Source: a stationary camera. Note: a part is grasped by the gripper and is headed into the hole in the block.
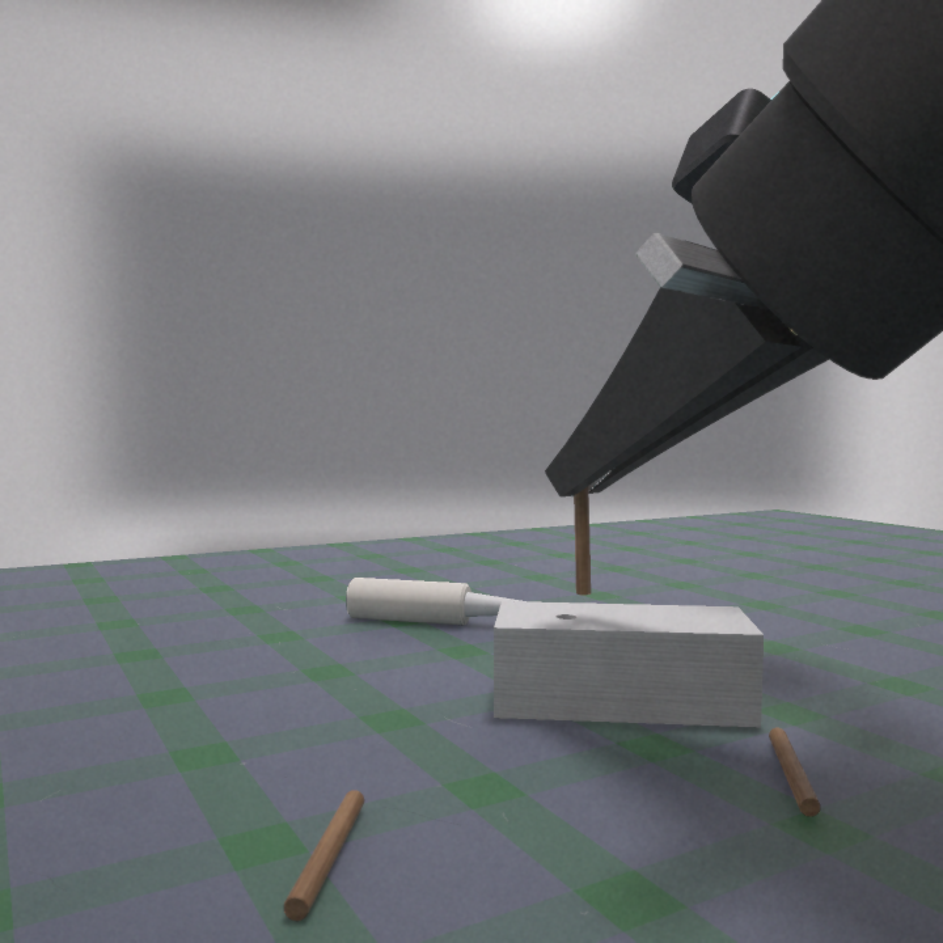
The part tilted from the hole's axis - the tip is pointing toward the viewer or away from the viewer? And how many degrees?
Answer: 3 degrees toward
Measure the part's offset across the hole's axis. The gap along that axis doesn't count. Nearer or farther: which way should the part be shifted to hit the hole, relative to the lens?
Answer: Farther
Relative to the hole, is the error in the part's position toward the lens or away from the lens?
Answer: Toward the lens
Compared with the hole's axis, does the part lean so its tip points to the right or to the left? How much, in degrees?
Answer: 2 degrees right
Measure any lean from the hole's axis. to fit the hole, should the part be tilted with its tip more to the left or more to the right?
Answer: left
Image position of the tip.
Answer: (583, 594)
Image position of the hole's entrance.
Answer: (566, 616)
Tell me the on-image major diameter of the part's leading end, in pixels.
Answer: 15
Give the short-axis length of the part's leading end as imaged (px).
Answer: 2
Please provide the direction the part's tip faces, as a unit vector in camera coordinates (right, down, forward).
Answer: [0.02, 1.00, 0.01]
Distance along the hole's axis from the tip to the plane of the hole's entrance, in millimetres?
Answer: 7 mm
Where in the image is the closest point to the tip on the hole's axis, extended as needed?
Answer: (566, 591)
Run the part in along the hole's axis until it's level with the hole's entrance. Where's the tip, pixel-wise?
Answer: (583, 619)
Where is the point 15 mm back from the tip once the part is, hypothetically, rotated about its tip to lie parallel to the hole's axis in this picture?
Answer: (584, 541)
